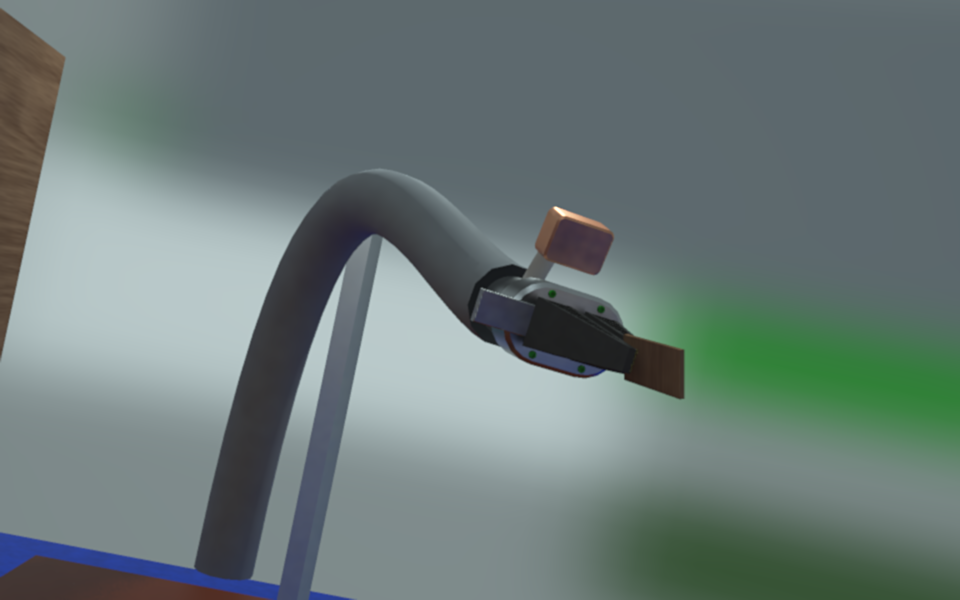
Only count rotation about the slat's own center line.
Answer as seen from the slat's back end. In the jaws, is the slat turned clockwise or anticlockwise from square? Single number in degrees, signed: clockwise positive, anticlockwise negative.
19.9
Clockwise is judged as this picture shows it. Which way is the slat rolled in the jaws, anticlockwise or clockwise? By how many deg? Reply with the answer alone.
19.9° anticlockwise
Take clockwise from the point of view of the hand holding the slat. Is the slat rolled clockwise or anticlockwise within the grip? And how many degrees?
19.9° clockwise
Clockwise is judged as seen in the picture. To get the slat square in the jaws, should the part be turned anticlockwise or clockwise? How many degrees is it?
19.9° clockwise
